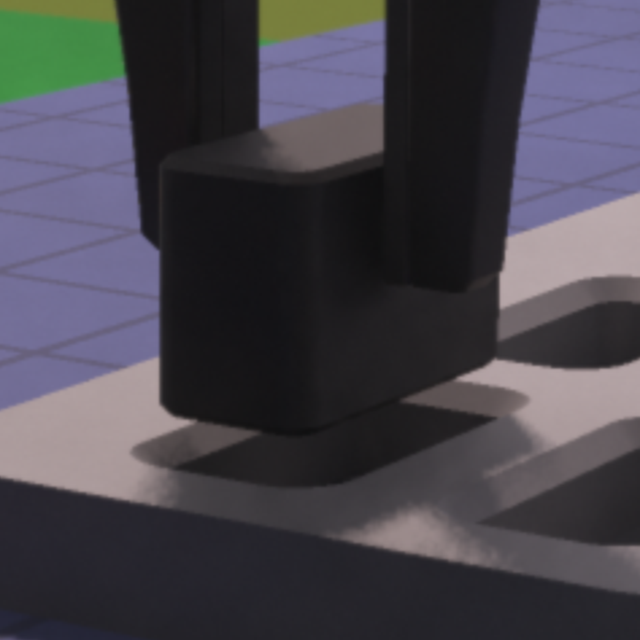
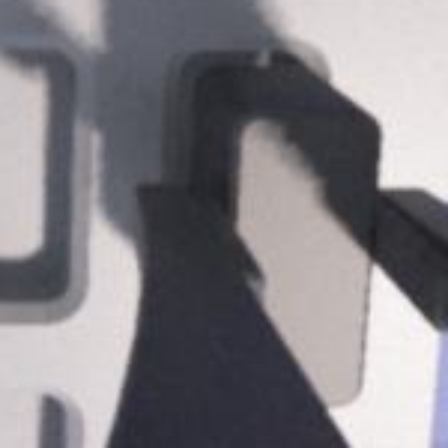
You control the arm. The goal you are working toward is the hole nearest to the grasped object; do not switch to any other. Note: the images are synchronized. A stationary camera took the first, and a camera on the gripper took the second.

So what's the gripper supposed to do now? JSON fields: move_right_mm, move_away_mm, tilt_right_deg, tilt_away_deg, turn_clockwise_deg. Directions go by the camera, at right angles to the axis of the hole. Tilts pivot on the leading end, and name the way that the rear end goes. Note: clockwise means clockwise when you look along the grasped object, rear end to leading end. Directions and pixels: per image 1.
{"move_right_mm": 0.2, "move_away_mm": 0.0, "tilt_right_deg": 0, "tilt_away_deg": 0, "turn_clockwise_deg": 0}
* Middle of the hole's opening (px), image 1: [336, 425]
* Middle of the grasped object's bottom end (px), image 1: [333, 387]
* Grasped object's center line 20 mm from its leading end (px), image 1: [336, 139]
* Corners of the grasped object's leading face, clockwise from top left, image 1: [160, 415], [363, 341], [496, 362], [300, 439]
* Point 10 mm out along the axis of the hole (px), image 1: [337, 302]
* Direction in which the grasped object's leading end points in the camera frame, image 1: [-0.02, 0.98, 0.22]
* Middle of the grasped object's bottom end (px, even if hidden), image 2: [250, 194]
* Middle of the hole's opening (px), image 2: [242, 186]
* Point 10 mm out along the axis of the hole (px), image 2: [264, 216]
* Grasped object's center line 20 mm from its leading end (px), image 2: [300, 264]
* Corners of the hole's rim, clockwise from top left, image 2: [182, 53], [316, 55], [299, 313], [171, 311]
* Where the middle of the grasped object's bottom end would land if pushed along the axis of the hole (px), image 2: [244, 185]
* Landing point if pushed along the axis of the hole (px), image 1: [333, 425]
